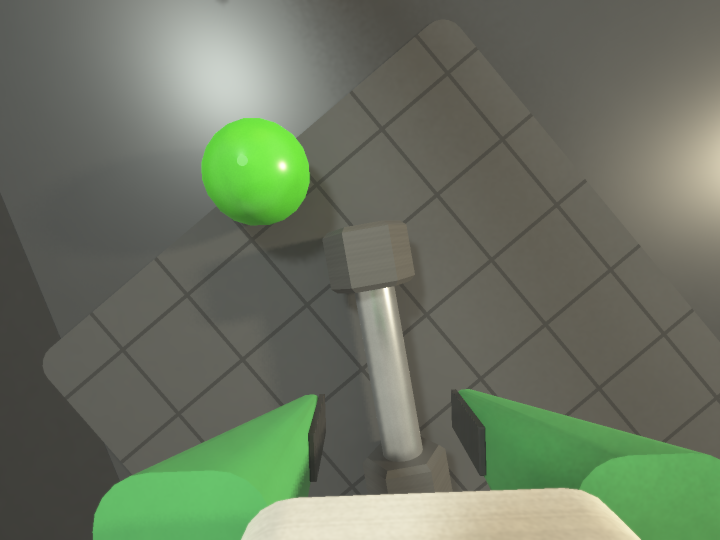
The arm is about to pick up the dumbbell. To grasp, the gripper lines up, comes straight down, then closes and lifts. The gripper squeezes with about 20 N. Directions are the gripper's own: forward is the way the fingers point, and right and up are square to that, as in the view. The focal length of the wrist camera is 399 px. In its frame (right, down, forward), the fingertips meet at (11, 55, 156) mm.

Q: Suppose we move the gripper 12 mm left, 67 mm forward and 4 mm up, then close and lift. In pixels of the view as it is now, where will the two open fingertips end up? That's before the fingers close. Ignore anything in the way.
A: (313, 359) and (401, 356)

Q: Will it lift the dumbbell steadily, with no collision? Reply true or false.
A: false

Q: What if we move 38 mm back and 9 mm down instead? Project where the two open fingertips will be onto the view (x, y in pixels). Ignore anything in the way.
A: (316, 491) and (482, 485)

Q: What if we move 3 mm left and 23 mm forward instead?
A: (323, 392) and (432, 388)

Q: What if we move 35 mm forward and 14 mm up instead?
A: (330, 356) and (433, 352)

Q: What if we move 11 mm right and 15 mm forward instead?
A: (354, 398) and (469, 394)
